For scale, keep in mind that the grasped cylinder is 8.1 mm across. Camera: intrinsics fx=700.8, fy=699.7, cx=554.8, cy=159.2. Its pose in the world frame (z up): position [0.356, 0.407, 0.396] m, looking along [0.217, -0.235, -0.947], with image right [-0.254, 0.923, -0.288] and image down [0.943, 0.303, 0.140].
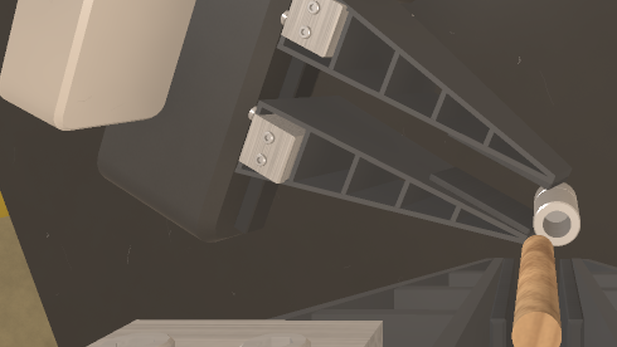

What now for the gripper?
Swing the grasped cylinder's back end 9° away from the camera, pivoting on its tip. Move the grasped cylinder 5.4 mm right and 1.1 mm away from the camera. Then push it straight in.

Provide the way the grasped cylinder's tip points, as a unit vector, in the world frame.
[0.15, -0.28, -0.95]

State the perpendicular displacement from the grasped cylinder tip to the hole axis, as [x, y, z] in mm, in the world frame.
[-0.4, 5.2, -1.7]

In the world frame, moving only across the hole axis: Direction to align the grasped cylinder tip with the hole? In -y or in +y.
+y

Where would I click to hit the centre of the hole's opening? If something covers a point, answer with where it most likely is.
(556, 224)

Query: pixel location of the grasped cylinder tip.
(537, 250)

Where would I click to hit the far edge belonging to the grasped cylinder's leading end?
(538, 265)

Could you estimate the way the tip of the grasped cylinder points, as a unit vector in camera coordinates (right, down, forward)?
[-0.02, -0.08, 1.00]

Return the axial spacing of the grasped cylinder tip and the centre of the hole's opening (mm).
23.8

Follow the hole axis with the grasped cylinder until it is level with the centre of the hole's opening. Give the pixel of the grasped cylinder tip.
(538, 221)
